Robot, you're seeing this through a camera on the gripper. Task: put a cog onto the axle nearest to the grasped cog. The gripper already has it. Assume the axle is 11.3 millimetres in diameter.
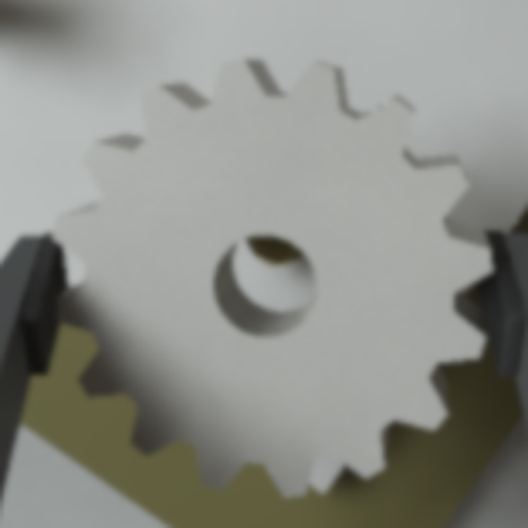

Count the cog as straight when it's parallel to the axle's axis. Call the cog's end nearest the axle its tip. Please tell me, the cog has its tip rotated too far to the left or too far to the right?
Too far to the right.
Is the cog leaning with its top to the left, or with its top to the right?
Top to the left
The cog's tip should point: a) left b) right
a
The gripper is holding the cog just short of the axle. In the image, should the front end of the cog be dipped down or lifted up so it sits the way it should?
down
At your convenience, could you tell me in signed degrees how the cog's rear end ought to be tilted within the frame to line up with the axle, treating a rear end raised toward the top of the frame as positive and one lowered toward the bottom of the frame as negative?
+11°
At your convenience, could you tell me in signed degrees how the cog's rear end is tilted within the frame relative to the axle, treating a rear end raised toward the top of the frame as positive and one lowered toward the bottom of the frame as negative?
-11°
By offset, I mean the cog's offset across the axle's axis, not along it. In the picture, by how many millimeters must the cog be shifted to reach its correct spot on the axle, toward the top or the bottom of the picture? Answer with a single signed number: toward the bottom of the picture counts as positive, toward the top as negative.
-6 mm
